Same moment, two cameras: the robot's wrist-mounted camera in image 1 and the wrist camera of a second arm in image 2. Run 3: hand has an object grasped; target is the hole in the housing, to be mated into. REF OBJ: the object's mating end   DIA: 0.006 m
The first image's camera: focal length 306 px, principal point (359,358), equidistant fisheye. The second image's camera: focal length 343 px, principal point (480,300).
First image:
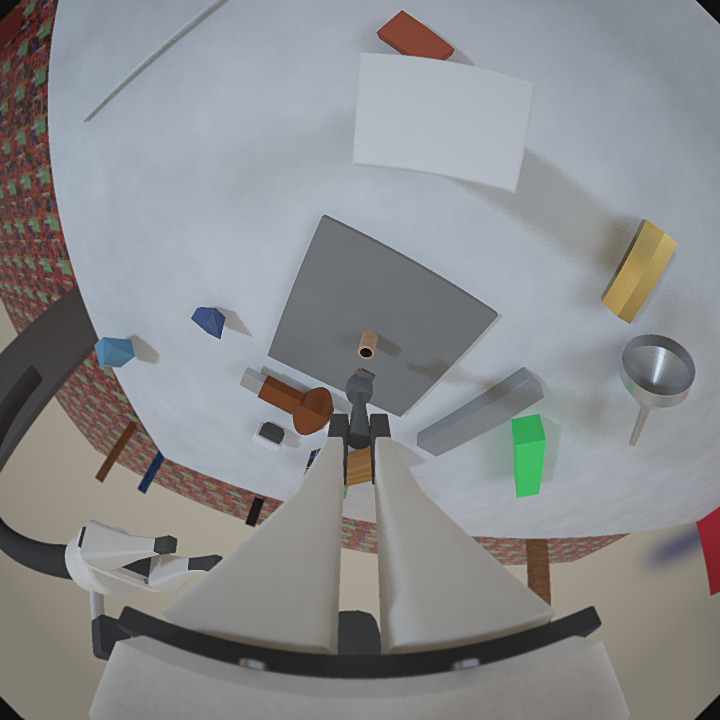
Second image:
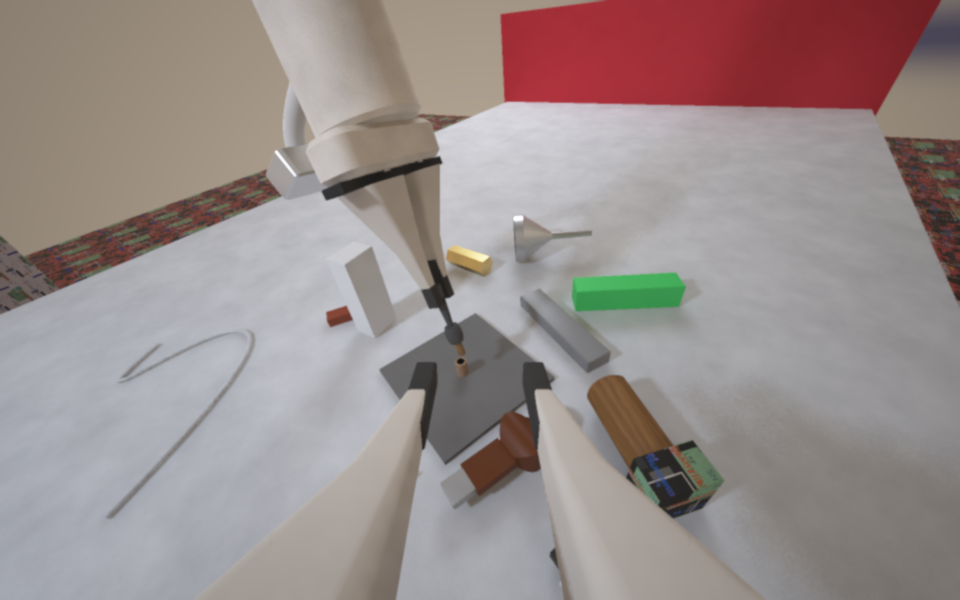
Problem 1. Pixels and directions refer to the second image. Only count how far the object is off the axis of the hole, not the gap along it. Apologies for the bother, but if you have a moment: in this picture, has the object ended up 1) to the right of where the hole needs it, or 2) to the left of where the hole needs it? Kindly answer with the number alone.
1
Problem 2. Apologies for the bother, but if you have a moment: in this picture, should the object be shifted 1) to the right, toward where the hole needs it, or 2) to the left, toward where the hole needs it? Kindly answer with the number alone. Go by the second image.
2
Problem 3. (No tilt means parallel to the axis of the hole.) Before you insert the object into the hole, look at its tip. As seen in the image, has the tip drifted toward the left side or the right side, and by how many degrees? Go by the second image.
The right side, 10 degrees
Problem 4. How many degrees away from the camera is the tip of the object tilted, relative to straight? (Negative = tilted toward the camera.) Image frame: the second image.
-20°
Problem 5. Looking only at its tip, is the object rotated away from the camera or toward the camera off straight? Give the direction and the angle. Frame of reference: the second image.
Toward the camera, 20°
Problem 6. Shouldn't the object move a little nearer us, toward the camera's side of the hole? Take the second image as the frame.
No
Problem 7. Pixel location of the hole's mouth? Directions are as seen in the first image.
(366,352)
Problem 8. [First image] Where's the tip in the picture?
(359,373)
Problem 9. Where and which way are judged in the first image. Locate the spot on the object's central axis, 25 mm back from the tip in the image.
(359,394)
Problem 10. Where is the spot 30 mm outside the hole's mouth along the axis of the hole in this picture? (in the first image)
(356,390)
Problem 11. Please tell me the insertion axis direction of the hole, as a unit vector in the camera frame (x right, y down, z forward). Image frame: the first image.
[0.17, -0.64, 0.75]
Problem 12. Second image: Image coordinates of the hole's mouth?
(460,361)
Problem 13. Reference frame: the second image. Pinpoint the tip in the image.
(462,354)
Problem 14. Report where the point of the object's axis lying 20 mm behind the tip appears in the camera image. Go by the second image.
(453,333)
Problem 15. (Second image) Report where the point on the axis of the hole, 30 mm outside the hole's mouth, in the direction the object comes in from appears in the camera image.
(455,336)
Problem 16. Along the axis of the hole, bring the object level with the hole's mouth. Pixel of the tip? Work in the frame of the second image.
(464,364)
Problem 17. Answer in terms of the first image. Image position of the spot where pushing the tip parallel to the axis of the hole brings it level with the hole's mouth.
(362,358)
